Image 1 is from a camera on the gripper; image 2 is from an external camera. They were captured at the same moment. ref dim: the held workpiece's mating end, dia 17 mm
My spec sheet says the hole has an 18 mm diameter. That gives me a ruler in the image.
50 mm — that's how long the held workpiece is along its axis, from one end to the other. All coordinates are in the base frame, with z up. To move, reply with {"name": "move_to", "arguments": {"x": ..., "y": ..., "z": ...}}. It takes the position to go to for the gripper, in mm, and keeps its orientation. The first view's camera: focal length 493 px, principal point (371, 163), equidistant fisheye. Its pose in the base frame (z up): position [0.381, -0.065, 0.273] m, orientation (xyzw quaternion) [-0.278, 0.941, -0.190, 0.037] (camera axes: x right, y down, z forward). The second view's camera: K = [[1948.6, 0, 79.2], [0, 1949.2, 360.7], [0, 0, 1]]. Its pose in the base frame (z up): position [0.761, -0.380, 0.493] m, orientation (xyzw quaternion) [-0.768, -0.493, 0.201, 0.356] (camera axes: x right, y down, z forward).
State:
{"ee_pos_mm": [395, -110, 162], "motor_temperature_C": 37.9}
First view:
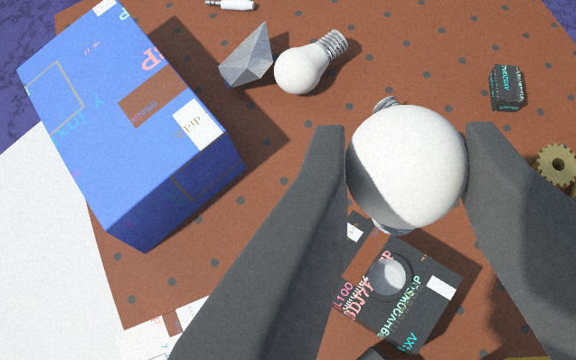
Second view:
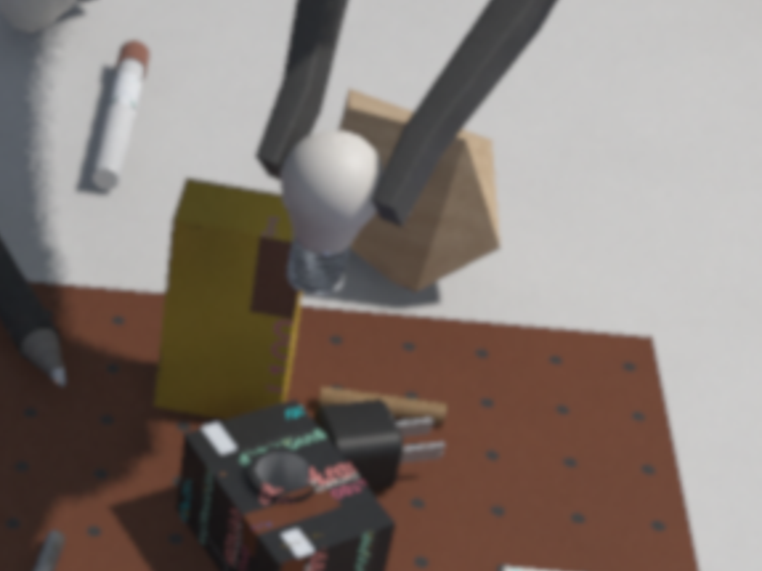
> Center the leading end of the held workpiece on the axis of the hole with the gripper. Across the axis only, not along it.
{"name": "move_to", "arguments": {"x": 389, "y": -106, "z": 162}}
